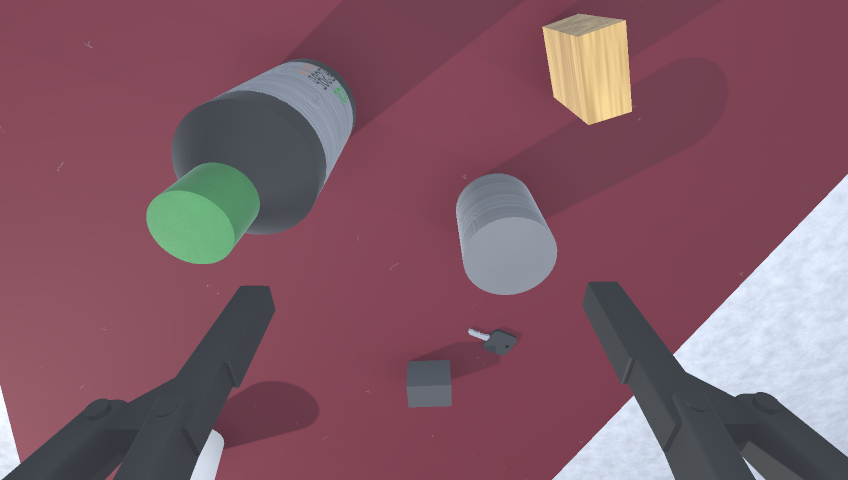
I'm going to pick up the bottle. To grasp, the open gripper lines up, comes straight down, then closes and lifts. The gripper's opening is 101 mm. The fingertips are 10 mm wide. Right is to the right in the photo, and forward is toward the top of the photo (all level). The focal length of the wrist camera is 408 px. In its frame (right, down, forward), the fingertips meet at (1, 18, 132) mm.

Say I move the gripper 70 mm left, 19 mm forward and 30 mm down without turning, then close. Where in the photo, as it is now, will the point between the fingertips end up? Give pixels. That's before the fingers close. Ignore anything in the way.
(235, 201)

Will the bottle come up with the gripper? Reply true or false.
true

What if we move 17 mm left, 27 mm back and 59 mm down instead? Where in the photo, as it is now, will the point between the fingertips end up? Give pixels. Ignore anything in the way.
(391, 262)

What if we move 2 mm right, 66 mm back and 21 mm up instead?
(431, 475)

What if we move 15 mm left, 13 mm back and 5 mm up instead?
(381, 337)

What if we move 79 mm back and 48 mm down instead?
(426, 355)

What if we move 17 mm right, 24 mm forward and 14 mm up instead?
(494, 257)

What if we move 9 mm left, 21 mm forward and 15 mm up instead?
(394, 271)

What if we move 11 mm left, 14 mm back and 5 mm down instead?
(395, 319)

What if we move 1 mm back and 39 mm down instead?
(427, 238)
